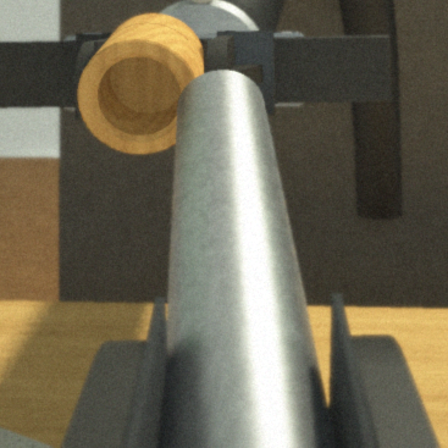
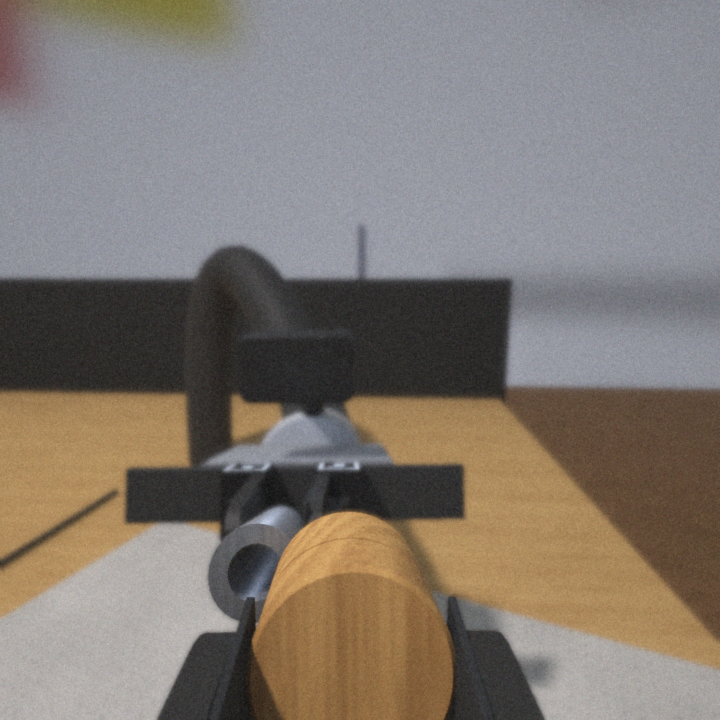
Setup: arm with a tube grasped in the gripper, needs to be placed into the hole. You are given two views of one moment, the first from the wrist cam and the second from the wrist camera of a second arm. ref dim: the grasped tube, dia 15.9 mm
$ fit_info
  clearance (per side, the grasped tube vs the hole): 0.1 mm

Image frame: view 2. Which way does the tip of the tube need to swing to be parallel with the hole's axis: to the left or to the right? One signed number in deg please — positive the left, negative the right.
1

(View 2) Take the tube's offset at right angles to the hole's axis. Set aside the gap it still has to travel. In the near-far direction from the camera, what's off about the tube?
It's too far from the camera.
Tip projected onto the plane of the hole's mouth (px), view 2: [248, 587]
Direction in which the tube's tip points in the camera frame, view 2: [0.10, -0.26, -0.96]
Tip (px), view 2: [254, 572]

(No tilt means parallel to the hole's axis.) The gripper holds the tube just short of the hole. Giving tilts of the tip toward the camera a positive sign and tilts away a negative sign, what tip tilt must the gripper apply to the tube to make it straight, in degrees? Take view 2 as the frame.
-12°

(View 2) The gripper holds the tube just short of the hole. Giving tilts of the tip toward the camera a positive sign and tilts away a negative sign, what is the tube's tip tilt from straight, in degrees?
+12°
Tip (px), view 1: [221, 108]
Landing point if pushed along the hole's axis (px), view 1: [221, 96]
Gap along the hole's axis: 6.2 mm
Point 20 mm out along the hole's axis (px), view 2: [345, 544]
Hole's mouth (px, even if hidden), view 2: [347, 585]
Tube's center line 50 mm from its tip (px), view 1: [242, 376]
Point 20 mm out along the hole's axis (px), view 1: [118, 143]
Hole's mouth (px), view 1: [138, 98]
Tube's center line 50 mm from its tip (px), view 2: [275, 539]
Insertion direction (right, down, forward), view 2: [0.05, -0.06, -1.00]
